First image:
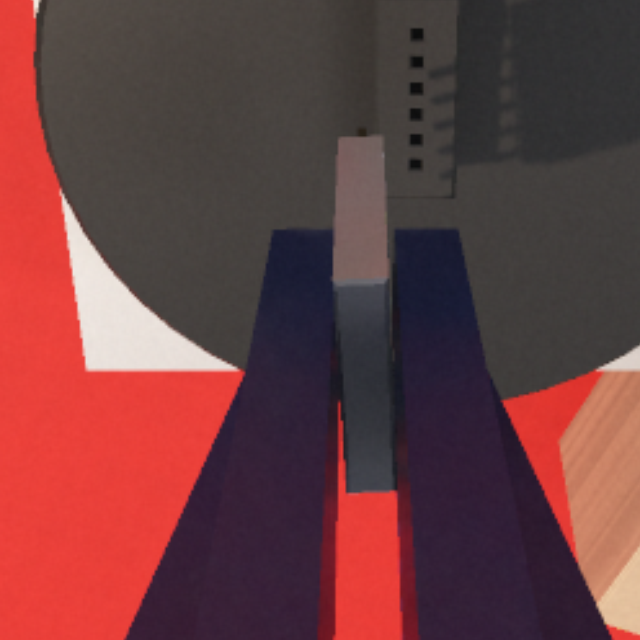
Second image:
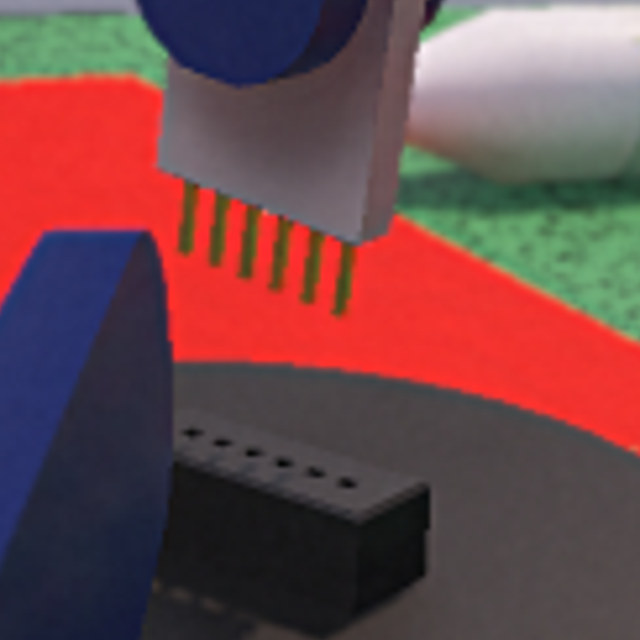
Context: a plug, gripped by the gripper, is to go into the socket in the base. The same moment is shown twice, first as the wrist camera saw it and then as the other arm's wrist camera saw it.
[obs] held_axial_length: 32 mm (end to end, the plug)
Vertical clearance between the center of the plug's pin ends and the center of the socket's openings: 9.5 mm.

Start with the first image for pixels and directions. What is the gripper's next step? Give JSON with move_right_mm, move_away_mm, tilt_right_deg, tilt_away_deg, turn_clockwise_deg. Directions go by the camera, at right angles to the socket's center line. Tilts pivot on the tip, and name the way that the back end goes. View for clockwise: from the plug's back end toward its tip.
{"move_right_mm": 4.5, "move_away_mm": -4.7, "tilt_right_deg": -1, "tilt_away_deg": 7, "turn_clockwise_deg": 2}
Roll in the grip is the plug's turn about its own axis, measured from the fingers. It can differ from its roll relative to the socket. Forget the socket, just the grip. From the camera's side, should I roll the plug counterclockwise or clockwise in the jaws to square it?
clockwise
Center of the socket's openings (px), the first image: (416, 102)
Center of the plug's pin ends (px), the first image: (365, 202)
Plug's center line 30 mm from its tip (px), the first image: (366, 380)
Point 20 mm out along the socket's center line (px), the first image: (421, 217)
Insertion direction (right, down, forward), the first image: [0.00, -0.56, 0.83]
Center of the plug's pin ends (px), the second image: (260, 284)
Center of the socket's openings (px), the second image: (268, 457)
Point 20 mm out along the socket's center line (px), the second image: (279, 151)
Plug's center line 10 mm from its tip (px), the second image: (279, 139)
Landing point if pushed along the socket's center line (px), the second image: (255, 420)
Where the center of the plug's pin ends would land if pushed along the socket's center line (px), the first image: (366, 149)
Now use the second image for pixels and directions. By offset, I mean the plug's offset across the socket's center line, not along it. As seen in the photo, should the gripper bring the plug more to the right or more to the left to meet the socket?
It should bring it more to the right.
